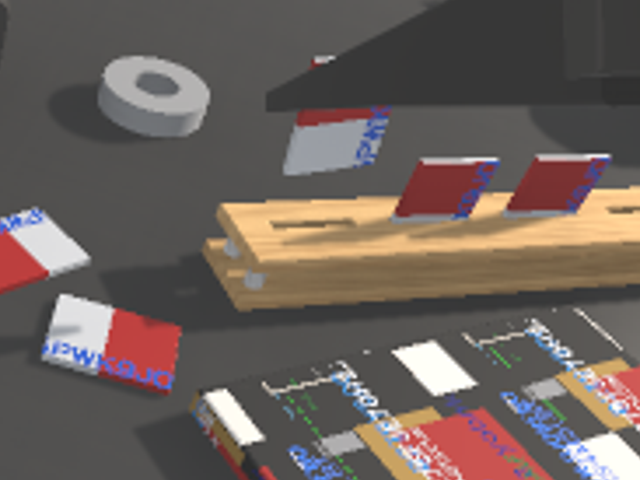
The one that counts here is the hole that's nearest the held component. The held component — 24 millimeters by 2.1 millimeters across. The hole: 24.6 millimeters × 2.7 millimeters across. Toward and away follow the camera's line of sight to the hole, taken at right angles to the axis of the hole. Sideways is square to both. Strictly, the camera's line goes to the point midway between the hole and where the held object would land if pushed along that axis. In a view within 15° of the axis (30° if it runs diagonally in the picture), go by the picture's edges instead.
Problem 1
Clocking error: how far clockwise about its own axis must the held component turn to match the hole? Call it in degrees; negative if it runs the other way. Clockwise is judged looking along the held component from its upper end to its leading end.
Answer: 0.0
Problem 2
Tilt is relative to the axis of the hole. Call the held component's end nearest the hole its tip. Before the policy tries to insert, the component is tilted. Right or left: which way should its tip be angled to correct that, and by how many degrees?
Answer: Left, 6.1 degrees
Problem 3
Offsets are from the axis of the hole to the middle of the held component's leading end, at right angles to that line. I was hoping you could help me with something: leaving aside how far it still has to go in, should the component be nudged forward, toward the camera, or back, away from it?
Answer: back
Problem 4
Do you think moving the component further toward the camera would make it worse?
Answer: Yes
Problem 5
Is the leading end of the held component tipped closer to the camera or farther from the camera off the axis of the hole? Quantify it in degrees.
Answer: farther, 3.6°
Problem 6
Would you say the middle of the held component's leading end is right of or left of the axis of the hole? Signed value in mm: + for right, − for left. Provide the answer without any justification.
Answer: -2.2
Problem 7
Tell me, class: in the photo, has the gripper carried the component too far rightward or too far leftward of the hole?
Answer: It has carried it too far leftward.
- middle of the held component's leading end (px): (327, 168)
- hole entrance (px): (312, 223)
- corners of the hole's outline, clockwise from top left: (270, 221), (350, 218), (355, 224), (274, 228)
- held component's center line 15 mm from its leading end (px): (343, 117)
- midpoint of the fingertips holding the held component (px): (339, 99)
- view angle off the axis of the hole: 57.9°
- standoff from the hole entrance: 20.7 mm
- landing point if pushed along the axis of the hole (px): (299, 232)
